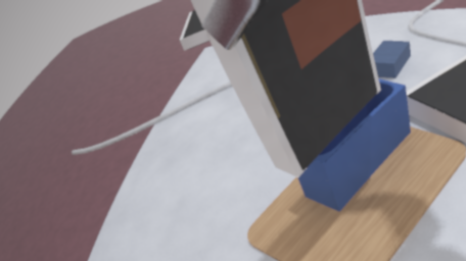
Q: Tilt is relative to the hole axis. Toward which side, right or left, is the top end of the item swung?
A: left
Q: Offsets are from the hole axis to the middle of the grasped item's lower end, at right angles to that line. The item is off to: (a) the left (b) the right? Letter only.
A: a
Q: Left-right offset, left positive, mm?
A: 10.8 mm
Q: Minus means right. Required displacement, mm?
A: -10.8 mm
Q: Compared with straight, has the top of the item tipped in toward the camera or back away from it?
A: It has tipped 4 degrees in toward the camera.
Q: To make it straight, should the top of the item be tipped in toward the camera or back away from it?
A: It should be tipped 4 degrees back away from the camera.
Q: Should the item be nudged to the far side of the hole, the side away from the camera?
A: Yes
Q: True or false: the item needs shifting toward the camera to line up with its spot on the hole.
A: False
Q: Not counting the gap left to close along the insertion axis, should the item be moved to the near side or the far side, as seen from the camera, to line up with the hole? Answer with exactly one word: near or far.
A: far
